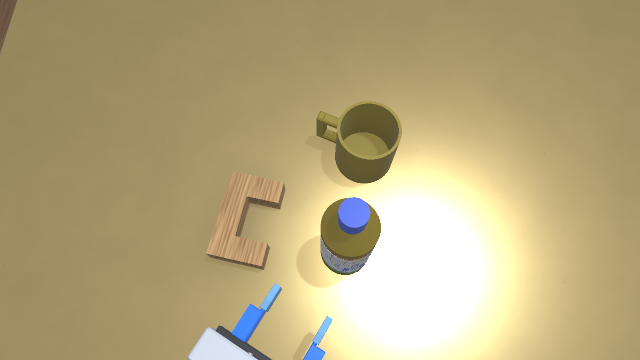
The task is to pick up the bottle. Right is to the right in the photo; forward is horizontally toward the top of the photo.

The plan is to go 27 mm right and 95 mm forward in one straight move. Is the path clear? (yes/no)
no
